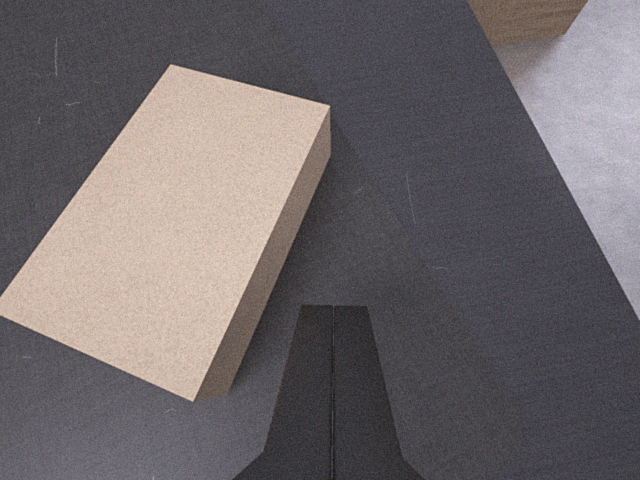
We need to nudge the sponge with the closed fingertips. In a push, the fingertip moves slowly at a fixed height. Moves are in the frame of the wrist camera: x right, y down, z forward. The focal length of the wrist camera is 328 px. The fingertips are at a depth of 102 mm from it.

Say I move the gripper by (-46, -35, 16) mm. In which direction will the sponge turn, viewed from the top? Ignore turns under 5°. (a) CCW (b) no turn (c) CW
b

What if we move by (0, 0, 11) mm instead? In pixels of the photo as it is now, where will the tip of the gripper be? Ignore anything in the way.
(332, 322)

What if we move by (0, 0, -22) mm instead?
(337, 357)

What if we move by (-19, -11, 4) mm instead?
(273, 292)

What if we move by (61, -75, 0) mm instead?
(530, 91)
